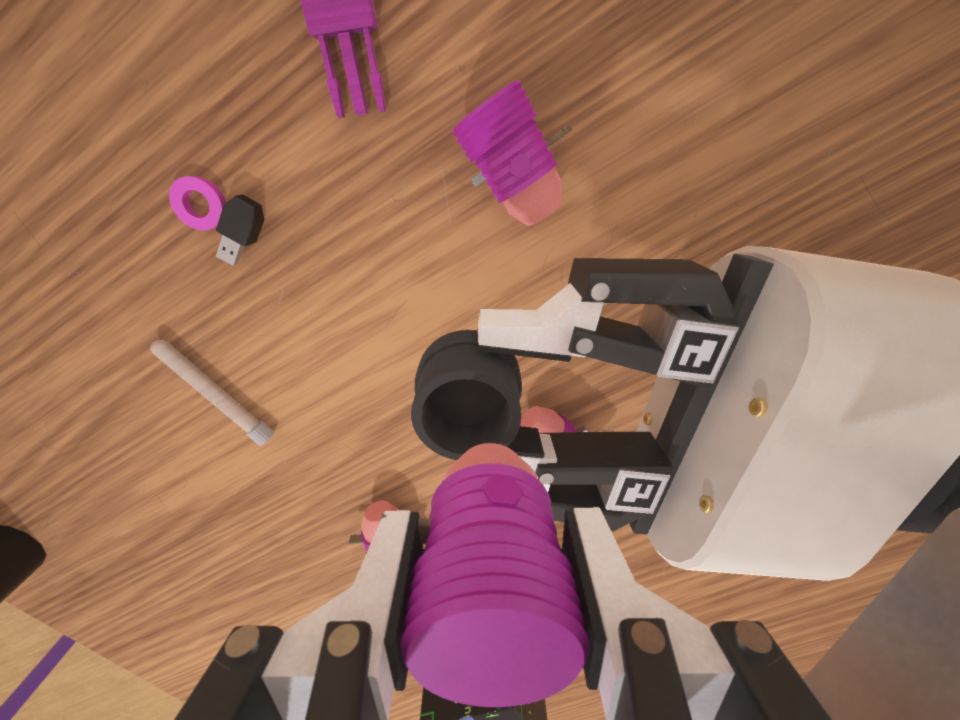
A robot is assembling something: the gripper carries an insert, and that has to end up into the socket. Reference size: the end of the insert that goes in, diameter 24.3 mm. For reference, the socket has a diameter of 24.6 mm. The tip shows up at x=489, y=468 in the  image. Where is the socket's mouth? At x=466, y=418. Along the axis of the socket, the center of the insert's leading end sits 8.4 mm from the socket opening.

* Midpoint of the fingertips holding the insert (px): x=492, y=533
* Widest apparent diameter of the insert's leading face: 62 px
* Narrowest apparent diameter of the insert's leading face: 48 px
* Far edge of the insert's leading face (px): x=488, y=491
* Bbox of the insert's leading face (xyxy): [459, 443, 520, 491]
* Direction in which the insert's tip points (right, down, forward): [0.00, -0.44, 0.90]
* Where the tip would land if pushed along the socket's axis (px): x=489, y=447

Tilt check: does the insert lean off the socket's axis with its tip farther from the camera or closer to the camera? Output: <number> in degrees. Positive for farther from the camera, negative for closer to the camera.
0

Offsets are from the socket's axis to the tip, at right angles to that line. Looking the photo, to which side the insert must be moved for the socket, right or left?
Left

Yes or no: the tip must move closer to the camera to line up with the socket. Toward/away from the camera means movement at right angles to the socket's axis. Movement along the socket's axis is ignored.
Yes
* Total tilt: 0 degrees
